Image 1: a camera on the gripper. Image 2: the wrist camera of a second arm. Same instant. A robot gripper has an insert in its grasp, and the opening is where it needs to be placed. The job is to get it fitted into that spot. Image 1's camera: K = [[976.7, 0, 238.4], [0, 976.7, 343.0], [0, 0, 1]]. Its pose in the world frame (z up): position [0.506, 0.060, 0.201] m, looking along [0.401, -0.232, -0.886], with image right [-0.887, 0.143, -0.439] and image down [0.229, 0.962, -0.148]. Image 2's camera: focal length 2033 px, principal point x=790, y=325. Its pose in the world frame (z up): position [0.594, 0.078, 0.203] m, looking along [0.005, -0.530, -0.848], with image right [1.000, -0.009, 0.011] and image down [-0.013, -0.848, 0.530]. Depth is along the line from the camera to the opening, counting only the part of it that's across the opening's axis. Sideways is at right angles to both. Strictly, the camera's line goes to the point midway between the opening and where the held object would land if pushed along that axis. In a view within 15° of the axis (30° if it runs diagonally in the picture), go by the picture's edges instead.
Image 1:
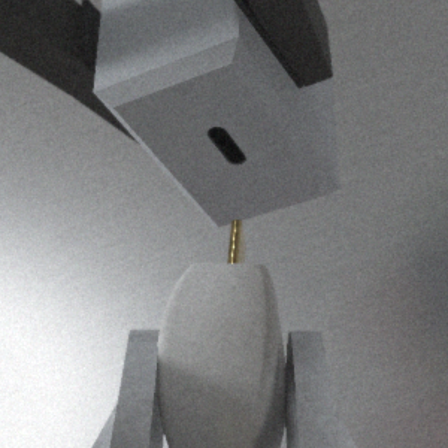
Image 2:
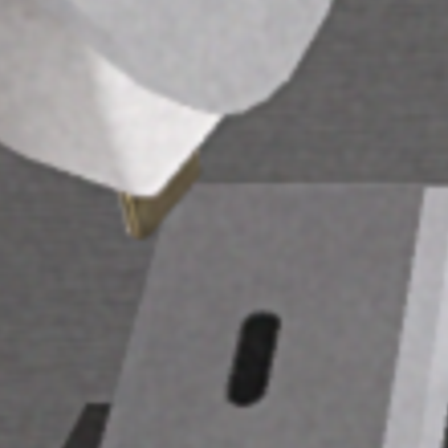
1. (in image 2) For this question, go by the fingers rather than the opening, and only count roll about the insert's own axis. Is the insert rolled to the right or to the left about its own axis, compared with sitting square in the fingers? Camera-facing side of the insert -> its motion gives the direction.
Right
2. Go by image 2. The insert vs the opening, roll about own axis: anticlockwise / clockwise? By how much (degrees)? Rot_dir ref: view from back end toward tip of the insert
Clockwise, 21.0 deg
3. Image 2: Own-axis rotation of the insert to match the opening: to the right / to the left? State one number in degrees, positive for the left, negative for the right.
-21.0
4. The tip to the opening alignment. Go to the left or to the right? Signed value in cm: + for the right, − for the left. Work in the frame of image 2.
0.23
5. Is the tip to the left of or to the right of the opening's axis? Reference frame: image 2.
Left
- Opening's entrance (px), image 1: x=227, y=146
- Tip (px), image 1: x=238, y=234
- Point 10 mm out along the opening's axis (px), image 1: x=226, y=202
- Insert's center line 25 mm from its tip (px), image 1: x=223, y=406
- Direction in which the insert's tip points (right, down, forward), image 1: [0.08, -0.89, 0.45]
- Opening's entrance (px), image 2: x=253, y=357
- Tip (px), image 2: x=165, y=203
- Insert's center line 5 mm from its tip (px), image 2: x=154, y=147
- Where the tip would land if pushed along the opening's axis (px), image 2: x=220, y=364
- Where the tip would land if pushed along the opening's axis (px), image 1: x=238, y=138
